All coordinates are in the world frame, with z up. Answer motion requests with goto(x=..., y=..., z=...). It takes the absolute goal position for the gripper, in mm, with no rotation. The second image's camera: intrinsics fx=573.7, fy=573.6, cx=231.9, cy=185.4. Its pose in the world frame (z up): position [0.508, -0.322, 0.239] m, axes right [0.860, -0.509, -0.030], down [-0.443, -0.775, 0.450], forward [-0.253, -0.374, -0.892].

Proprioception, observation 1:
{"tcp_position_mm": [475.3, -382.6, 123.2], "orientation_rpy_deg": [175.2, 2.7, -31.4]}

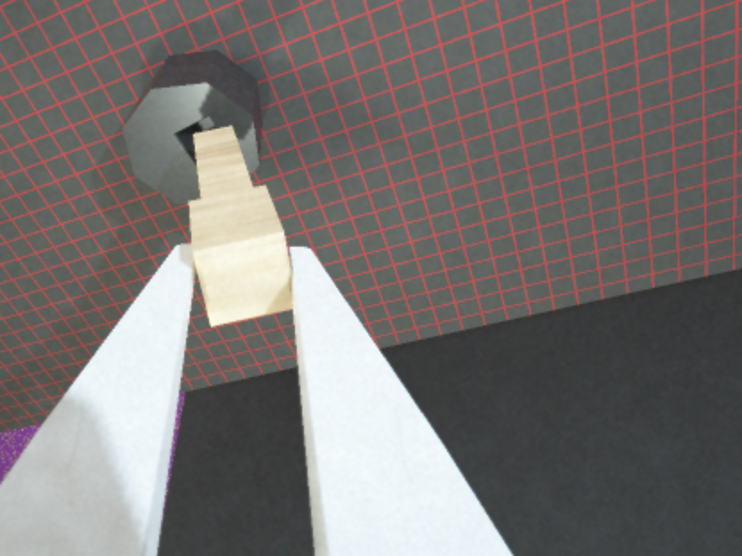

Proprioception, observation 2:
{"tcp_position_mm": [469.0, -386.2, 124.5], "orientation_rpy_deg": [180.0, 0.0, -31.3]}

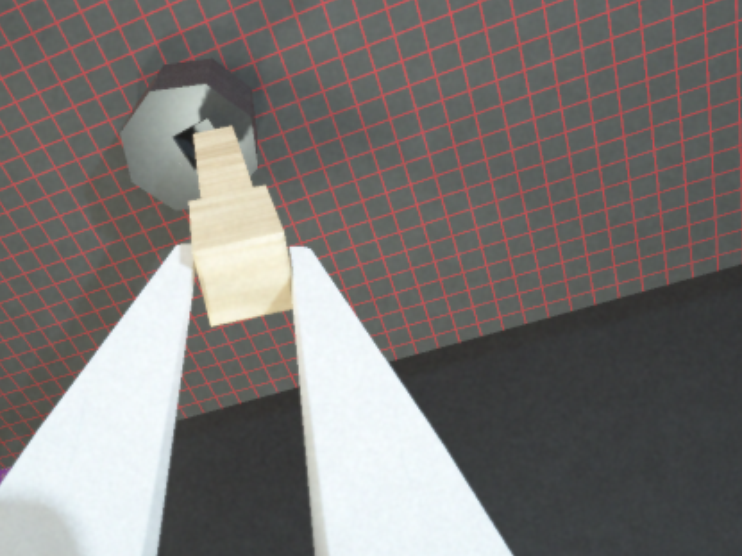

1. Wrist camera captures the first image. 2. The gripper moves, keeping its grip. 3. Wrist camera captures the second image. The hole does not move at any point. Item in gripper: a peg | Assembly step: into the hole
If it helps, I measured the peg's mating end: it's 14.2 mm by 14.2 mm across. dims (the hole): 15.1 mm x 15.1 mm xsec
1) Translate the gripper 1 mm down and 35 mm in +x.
goto(x=504.0, y=-386.2, z=123.5)

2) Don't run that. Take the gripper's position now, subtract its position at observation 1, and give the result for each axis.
[-6.3, -3.6, 1.3]

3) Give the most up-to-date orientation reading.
[180.0, 0.0, -31.3]

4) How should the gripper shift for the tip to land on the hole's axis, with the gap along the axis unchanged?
goto(x=461.6, y=-385.8, z=124.5)
